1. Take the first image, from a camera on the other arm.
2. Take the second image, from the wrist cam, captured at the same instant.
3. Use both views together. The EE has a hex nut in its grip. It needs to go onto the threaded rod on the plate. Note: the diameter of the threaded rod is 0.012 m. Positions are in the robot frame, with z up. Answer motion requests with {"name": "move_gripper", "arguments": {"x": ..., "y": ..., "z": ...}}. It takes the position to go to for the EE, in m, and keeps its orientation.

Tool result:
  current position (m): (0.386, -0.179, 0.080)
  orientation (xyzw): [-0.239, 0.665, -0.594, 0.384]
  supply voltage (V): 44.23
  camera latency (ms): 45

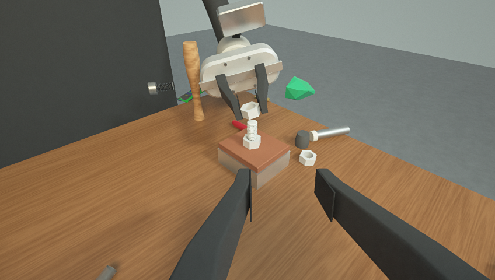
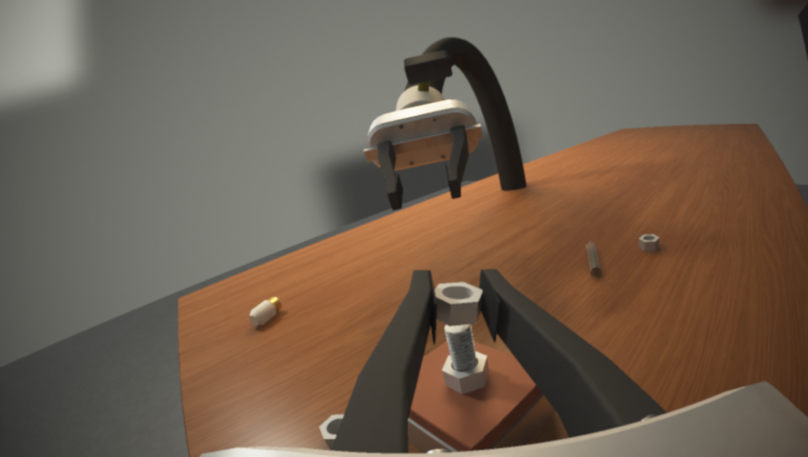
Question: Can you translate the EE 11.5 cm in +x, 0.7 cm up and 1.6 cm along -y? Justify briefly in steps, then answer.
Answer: Now at (0.386, -0.179, 0.080)
Move by (0.115, -0.016, 0.007)
x: 0.386 + 0.115 = 0.501
y: -0.179 - 0.016 = -0.195
z: 0.080 + 0.007 = 0.087
Final answer: {"name": "move_gripper", "arguments": {"x": 0.501, "y": -0.195, "z": 0.087}}
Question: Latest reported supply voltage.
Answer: 44.23 V
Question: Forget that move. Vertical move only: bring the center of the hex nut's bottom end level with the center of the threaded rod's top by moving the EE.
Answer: {"name": "move_gripper", "arguments": {"x": 0.386, "y": -0.179, "z": 0.072}}
